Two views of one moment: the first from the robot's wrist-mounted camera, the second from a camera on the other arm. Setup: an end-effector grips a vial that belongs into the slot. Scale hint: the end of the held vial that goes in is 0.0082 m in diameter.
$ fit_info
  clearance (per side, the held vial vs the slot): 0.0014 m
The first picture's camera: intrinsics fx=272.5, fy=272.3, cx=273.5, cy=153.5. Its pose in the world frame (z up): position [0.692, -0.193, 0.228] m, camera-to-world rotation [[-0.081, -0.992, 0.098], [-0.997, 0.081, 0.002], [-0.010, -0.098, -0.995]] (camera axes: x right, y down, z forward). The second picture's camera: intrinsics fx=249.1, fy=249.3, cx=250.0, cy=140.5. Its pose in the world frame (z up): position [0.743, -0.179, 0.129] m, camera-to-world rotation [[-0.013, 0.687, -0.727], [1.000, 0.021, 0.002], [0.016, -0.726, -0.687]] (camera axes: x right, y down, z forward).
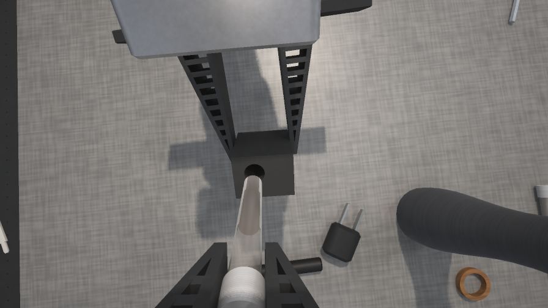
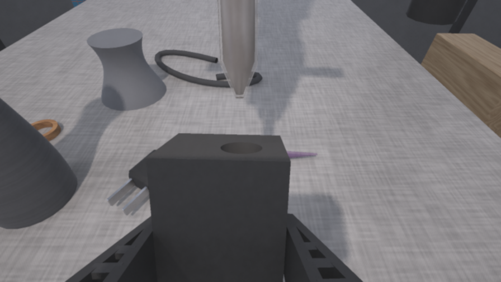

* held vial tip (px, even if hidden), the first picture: [253, 178]
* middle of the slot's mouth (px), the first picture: [254, 173]
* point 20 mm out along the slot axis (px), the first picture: [252, 192]
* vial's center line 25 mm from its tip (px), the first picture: [251, 199]
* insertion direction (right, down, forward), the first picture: [-0.03, -0.39, 0.92]
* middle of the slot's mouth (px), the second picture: [241, 147]
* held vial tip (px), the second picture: [239, 97]
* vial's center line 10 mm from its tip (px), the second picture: [238, 52]
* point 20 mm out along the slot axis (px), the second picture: [242, 68]
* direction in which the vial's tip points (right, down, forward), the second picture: [0.00, 0.92, 0.39]
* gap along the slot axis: 0.013 m
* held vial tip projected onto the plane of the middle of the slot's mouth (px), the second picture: [239, 152]
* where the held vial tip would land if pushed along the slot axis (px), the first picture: [254, 166]
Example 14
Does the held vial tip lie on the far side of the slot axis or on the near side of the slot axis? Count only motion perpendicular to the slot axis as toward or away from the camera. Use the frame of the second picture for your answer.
near side
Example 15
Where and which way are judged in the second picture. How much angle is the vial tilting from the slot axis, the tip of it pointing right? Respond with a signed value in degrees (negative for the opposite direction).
1.7
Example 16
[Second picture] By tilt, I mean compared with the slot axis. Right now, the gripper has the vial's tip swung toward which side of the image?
Right
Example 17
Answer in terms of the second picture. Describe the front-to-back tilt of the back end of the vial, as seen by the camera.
Leaning toward the camera
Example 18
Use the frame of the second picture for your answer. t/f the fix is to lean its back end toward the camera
false
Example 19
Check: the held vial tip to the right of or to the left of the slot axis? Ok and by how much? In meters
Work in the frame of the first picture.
0.000 m
